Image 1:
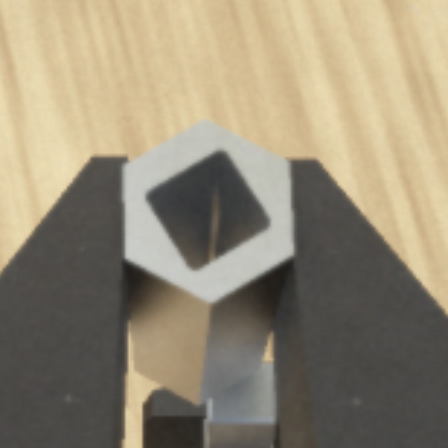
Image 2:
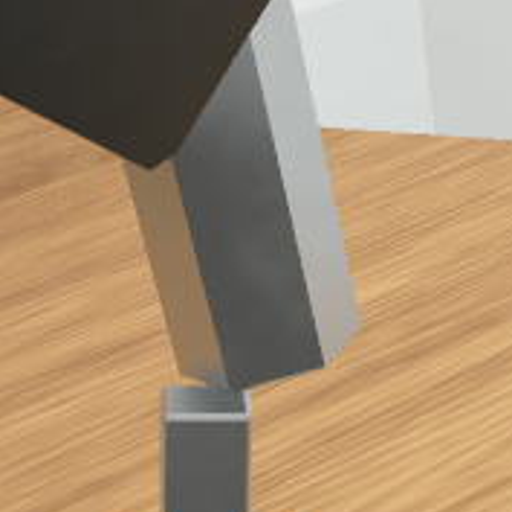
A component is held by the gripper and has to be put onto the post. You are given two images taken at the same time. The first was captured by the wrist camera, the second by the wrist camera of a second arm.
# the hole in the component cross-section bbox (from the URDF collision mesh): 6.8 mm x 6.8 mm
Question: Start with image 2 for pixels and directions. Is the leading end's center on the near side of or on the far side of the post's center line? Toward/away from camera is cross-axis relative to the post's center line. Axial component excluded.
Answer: Far side
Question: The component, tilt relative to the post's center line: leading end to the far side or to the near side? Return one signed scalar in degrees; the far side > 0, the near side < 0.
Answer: 1.4
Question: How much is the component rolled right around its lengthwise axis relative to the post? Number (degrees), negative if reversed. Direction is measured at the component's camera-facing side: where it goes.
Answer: 32.0
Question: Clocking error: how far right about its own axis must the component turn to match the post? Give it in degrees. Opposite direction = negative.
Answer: -32.0
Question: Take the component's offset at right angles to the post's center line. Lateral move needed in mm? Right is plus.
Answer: -5 mm
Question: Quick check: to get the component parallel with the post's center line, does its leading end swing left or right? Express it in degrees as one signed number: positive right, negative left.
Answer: -14.6
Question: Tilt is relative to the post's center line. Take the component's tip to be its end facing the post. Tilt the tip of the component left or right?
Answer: Left
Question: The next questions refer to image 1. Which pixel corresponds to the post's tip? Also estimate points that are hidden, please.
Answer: [242, 389]
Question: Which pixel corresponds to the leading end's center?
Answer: [196, 334]
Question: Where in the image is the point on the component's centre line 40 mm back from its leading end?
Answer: [207, 214]
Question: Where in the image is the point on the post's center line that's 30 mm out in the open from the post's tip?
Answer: [254, 225]
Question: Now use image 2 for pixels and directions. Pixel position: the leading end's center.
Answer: [270, 354]
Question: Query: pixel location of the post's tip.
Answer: [205, 398]
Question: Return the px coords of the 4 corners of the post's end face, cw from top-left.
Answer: [166, 385], [243, 385], [246, 412], [166, 412]
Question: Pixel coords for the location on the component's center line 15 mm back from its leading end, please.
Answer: [222, 152]
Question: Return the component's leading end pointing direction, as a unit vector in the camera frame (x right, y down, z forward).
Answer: [0.26, 0.86, 0.44]
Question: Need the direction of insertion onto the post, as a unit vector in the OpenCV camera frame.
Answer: [0.01, 0.89, 0.45]
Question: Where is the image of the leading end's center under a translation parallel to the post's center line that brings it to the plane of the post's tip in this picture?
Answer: [270, 377]
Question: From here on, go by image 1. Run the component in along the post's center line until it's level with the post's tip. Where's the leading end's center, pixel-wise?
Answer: [196, 343]
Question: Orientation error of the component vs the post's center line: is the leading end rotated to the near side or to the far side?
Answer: Far side
